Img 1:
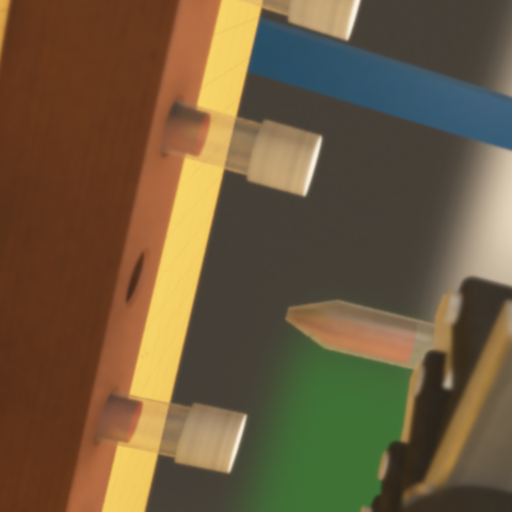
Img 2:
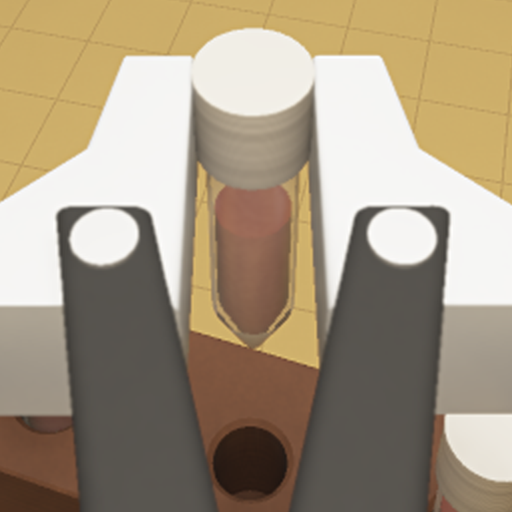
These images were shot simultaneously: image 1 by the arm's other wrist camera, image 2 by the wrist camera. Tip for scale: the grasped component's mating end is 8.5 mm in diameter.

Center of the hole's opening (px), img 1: (138,277)
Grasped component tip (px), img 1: (287,313)
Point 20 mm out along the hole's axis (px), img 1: (259,306)
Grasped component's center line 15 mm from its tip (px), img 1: (371,333)
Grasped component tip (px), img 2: (253,339)
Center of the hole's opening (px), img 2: (250,459)
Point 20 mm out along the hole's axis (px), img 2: (249,368)
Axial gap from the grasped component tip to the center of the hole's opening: 24.9 mm
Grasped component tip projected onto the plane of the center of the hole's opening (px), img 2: (253,455)
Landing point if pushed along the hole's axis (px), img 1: (139,277)
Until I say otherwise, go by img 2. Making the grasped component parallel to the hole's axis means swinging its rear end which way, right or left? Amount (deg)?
0°
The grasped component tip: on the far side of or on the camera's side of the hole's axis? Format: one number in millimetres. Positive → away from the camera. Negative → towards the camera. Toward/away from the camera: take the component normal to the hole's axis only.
0.5
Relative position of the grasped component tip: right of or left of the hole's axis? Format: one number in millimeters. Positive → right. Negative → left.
0.4
